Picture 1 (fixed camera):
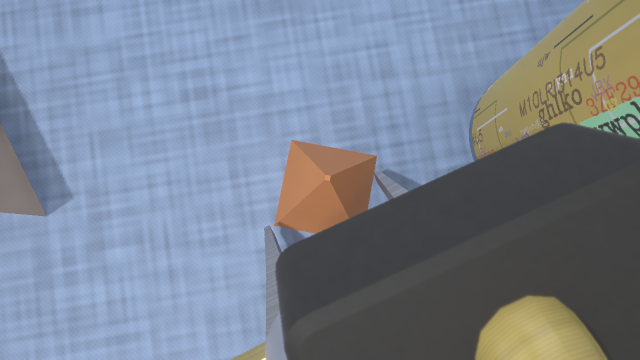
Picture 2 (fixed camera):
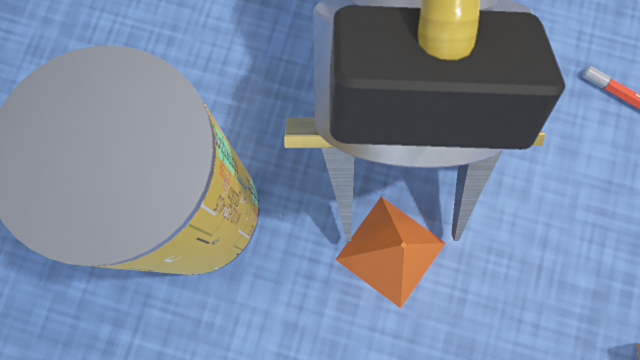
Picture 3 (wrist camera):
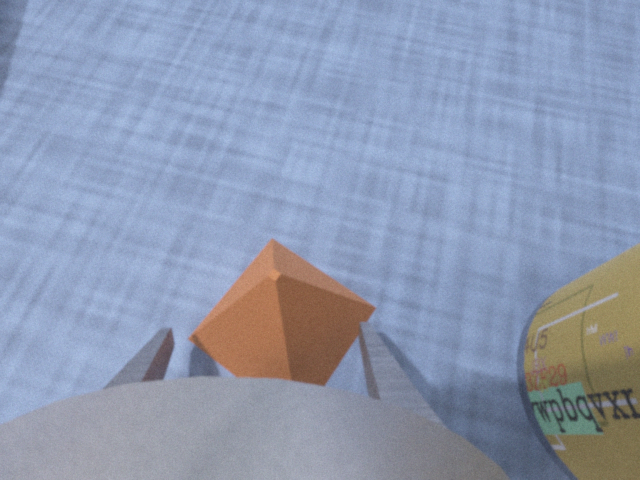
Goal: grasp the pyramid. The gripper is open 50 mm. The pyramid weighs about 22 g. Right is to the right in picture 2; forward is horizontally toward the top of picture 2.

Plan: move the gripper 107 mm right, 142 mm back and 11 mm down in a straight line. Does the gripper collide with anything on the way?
Yes
